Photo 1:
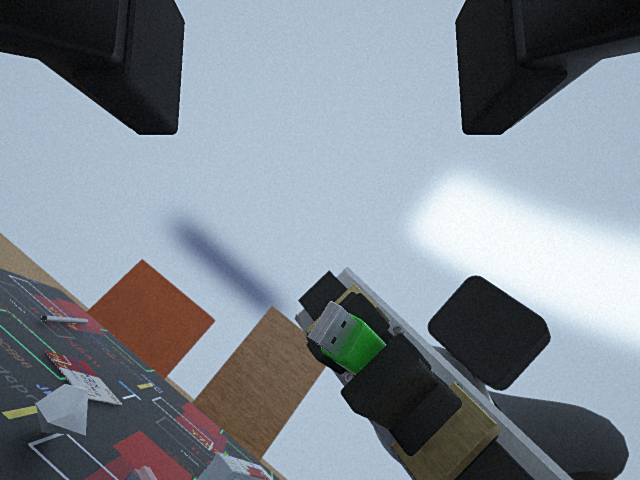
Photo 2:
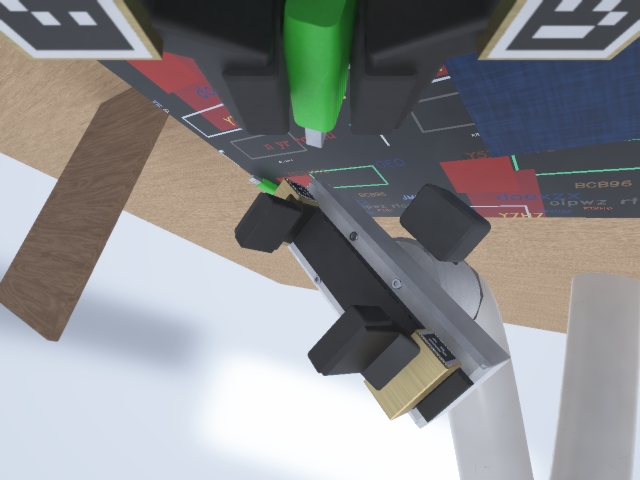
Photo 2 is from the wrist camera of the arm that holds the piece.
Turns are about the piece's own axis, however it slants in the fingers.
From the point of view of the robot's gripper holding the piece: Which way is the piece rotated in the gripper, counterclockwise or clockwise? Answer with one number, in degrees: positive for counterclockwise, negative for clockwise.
-17
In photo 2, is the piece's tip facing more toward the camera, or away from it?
away
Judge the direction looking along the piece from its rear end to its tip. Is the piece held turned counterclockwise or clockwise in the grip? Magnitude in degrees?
17° clockwise
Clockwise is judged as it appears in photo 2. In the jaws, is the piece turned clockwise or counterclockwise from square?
clockwise
